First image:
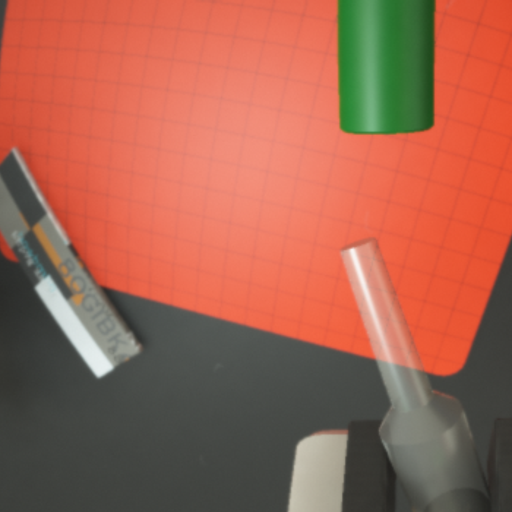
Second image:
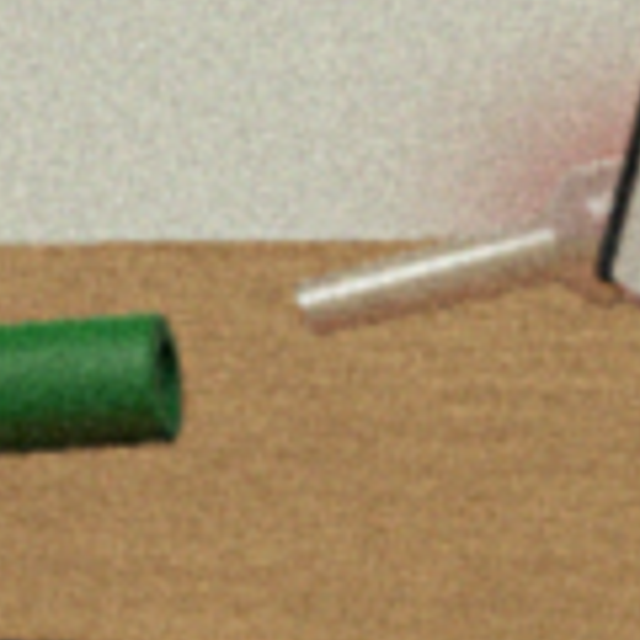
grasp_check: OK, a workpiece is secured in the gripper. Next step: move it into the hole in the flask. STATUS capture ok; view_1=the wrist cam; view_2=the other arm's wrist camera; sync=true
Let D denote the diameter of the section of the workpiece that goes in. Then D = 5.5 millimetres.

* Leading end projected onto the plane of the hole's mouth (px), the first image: [352, 135]
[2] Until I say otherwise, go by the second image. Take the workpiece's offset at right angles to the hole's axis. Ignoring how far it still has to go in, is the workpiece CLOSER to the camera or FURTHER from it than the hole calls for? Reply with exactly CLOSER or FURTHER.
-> CLOSER
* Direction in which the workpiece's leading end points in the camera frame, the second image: [-0.95, 0.27, -0.16]
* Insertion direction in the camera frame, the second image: [-1.00, 0.06, 0.06]
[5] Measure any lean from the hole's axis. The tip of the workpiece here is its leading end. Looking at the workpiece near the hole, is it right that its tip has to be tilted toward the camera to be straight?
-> No
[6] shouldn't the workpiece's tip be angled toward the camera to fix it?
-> no
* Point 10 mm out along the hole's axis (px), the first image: [388, 210]
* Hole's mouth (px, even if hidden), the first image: [386, 129]
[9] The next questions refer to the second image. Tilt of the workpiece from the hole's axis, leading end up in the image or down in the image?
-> Down
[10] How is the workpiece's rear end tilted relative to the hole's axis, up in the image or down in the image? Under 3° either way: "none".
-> Up
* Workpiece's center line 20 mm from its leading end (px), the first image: [410, 392]
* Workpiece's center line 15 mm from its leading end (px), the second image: [479, 266]
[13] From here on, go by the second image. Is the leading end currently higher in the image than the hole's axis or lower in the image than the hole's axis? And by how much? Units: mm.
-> 4.5 mm higher
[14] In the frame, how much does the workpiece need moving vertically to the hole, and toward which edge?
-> 4.5 mm, toward the bottom edge
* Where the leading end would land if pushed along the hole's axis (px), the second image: [150, 322]
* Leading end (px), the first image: [357, 243]
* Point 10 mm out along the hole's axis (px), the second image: [288, 368]
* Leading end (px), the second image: [300, 311]
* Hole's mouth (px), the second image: [169, 377]
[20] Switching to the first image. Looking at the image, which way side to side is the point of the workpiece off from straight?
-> Left
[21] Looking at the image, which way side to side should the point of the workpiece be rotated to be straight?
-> Right
